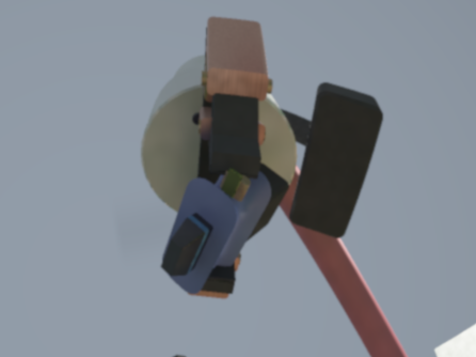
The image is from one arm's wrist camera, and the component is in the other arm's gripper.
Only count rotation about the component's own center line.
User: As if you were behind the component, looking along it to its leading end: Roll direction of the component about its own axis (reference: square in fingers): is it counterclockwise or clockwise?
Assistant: counterclockwise
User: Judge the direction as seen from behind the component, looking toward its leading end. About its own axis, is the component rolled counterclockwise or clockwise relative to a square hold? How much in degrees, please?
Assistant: counterclockwise, 14°
